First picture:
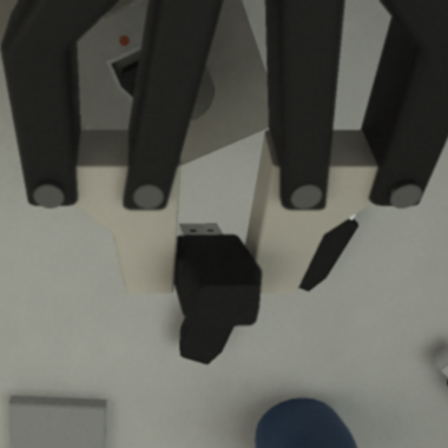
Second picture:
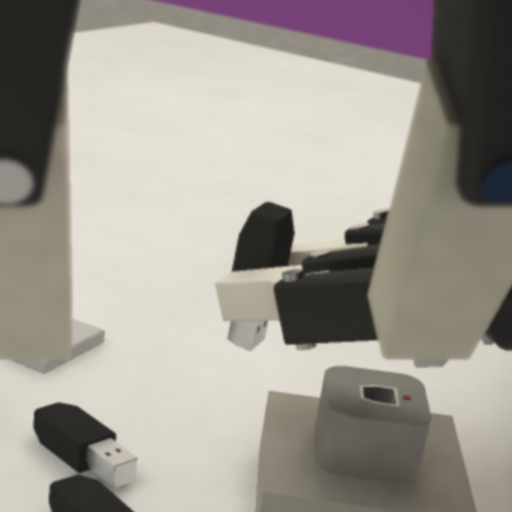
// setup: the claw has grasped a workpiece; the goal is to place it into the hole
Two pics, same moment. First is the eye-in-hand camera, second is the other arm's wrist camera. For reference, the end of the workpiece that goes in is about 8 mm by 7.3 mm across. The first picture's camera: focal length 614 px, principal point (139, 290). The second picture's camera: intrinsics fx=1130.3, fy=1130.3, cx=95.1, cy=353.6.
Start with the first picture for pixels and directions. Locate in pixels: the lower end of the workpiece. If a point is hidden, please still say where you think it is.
(197, 239)
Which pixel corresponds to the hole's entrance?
(138, 73)
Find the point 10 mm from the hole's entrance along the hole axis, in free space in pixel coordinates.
(138, 80)
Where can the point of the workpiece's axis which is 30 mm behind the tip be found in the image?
(222, 292)
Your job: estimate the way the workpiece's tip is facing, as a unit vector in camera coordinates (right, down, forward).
[-0.05, -0.38, 0.93]
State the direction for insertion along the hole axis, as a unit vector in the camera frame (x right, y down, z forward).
[0.00, -0.45, 0.89]
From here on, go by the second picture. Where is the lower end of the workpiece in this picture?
(244, 340)
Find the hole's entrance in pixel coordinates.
(379, 394)
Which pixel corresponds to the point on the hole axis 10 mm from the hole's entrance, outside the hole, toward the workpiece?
(386, 358)
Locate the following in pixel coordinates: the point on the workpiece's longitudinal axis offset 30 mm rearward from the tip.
(267, 232)
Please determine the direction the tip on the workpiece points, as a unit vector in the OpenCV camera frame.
[-0.11, 0.85, 0.52]
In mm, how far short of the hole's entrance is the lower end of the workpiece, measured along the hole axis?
9 mm
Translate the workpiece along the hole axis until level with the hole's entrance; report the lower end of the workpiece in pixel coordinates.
(240, 372)
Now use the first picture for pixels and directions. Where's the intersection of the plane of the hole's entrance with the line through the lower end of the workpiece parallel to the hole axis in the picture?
(193, 224)
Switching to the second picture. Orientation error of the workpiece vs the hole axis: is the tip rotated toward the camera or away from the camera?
Away
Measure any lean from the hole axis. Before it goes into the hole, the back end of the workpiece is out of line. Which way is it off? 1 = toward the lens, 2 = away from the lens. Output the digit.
1
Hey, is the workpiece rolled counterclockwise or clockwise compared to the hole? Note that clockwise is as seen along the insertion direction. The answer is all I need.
Clockwise
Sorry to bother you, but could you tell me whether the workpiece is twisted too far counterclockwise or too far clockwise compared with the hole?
Clockwise
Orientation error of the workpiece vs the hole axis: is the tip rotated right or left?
Left
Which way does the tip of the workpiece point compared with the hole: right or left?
Left
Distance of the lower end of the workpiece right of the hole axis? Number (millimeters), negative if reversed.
-35
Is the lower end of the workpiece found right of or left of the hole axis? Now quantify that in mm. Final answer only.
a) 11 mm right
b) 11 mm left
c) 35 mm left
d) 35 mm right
c
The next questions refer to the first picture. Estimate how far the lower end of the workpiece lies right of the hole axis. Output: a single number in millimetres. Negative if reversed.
+13
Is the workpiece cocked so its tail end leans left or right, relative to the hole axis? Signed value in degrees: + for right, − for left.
+3.1
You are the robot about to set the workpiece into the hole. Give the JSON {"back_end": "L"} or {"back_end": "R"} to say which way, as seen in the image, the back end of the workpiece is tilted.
{"back_end": "R"}
